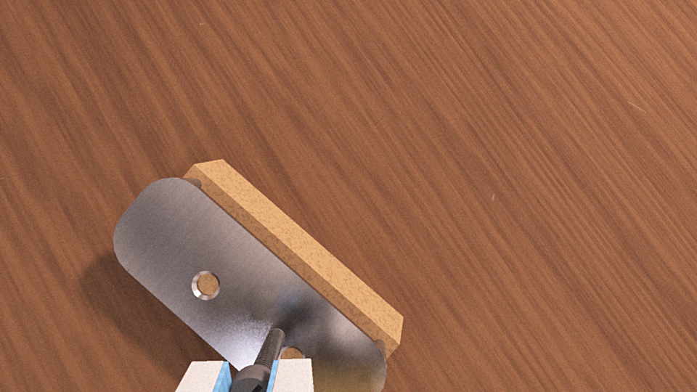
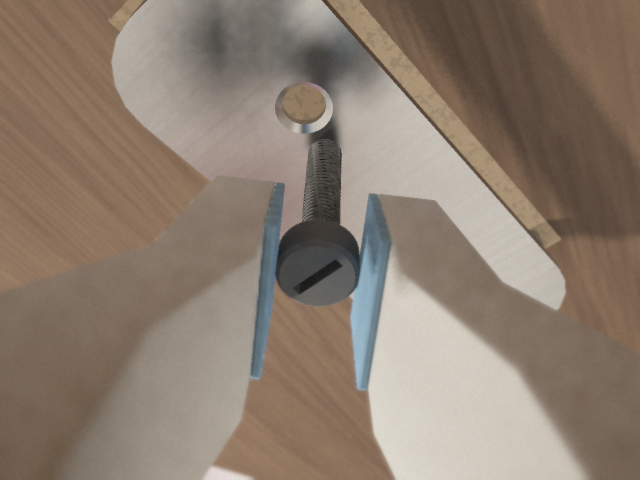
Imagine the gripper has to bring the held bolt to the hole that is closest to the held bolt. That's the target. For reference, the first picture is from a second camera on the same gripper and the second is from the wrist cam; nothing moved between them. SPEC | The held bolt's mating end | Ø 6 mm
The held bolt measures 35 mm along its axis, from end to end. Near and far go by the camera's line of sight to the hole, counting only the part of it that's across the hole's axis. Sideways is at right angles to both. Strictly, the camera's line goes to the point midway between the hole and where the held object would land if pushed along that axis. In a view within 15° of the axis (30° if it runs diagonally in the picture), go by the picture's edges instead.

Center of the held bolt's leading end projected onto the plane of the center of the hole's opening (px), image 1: [276, 336]
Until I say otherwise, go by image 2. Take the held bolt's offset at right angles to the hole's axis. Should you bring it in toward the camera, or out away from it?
In toward the camera
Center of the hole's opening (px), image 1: [290, 360]
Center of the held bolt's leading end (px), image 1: [276, 336]
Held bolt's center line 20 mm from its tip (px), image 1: [263, 367]
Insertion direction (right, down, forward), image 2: [0.00, -0.65, 0.76]
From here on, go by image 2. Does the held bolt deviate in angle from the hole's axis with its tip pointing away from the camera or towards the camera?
Away
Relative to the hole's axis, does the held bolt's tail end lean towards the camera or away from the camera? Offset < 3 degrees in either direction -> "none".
Towards
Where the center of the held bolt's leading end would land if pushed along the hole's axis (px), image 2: [325, 151]
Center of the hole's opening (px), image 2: [303, 108]
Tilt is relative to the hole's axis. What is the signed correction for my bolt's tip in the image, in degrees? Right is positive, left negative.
-2°
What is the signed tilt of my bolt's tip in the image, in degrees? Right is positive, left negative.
2°
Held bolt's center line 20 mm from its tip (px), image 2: [321, 216]
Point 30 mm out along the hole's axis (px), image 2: [300, 219]
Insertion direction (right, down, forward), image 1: [0.05, -0.02, 1.00]
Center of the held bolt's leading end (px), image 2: [325, 153]
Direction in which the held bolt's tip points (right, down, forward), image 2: [0.04, -0.58, 0.81]
